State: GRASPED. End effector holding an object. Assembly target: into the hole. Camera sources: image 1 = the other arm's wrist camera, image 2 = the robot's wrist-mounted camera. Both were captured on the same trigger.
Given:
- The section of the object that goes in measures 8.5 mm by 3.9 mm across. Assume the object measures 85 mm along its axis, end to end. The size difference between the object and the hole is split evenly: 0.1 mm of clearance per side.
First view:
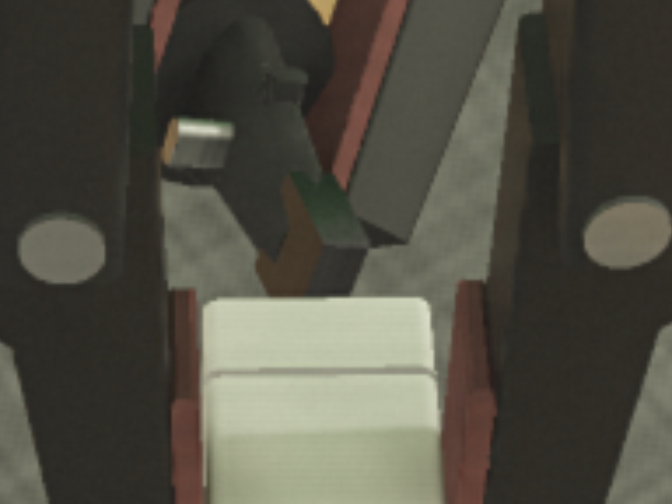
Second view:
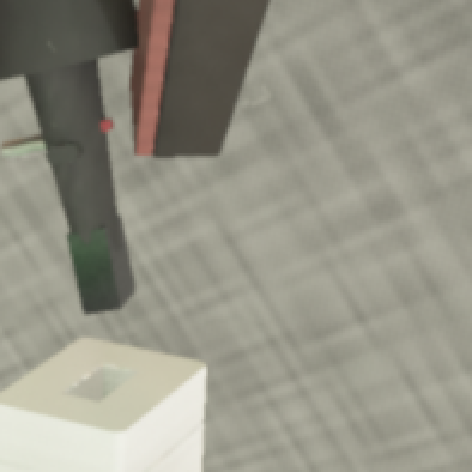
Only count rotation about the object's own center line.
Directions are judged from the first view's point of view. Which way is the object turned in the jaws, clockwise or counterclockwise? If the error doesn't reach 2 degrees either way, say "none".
Counterclockwise
